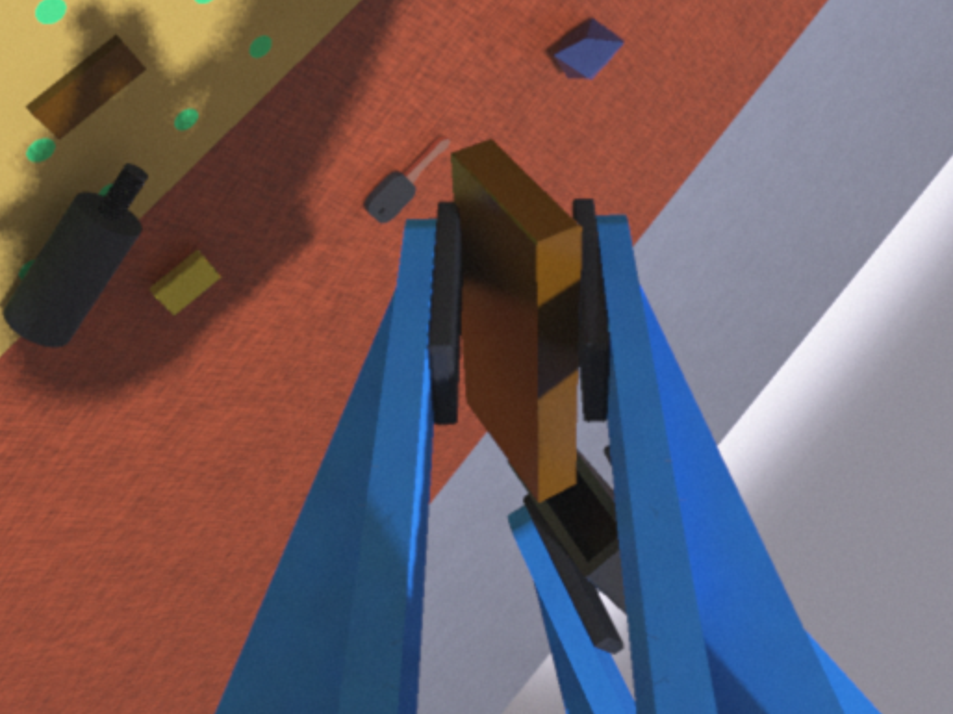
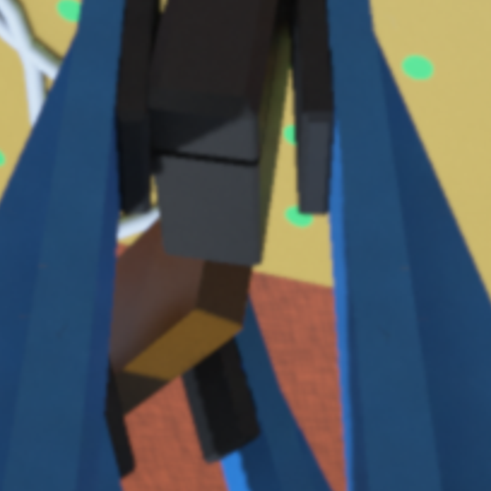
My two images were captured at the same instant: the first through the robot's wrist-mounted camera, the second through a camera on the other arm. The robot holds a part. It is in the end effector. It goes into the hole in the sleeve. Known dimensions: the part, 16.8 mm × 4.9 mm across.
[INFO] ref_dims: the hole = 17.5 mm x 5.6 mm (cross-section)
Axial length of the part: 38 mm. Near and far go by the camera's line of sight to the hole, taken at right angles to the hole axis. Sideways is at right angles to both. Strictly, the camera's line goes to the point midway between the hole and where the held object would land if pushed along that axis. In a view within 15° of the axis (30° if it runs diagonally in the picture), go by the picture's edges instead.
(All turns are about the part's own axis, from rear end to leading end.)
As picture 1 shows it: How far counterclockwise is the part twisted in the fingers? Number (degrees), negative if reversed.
+30.1
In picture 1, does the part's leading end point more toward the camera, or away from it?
away
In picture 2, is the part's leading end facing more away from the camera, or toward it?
toward
